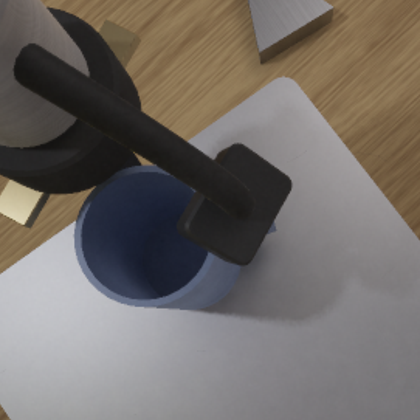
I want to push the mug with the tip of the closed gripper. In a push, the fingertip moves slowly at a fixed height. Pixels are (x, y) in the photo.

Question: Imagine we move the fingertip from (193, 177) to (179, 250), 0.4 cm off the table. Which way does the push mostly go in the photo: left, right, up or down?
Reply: down

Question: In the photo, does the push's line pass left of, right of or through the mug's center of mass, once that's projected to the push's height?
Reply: Left of it

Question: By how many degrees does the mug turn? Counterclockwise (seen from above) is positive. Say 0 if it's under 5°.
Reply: 28
